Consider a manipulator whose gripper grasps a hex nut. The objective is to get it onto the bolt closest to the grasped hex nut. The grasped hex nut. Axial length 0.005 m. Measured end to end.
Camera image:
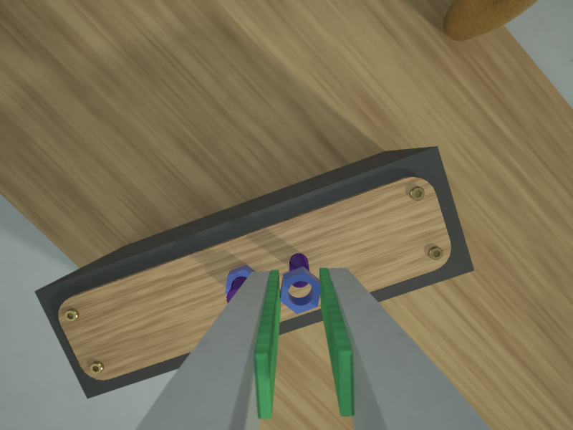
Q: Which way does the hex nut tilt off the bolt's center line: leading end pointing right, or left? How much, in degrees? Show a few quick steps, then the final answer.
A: Leading end at x=299, y=286
10 mm back along its center line: x=302, y=301
If it were straight, that would be at x=299, y=301
The difference has a component of 2.7 px right
At about 4.25 px/mm, that's 2.7 / 4.25 = 0.6 mm
Its rear end leans asin(0.6 / 10) = 3° that way, so its leading end points left
=> left, 3°
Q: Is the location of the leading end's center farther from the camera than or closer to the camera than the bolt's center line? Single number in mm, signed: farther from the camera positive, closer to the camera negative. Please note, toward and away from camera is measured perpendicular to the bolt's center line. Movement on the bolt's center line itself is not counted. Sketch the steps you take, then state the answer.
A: Leading end at x=299, y=286, bolt at x=299, y=277
Gap along the axis ≈ 2.8 mm
Pushed straight on, it lands at x=299, y=282
Its miss has a component of 4.6 px farther from the camera
Scale that way ≈ 3.55 px/mm
Offset = 4.6 / 3.55 = 1.3 mm
=> +1.3
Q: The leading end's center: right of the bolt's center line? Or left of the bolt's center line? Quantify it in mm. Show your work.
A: Leading end at x=299, y=286, bolt at x=299, y=277
Gap along the axis ≈ 2.8 mm
Pushed straight on, it lands at x=299, y=282
Its miss has a component of 0.6 px left
Scale that way ≈ 3.69 px/mm
Offset = 0.6 / 3.69 = 0.2 mm
=> left, 0.2 mm
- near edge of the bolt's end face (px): x=299, y=267
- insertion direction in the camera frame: [0.02, -0.16, 0.99]
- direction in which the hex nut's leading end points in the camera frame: [-0.04, -0.15, 0.99]
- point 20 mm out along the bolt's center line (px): x=301, y=308
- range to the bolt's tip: 9.7 cm
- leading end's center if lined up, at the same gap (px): x=299, y=281
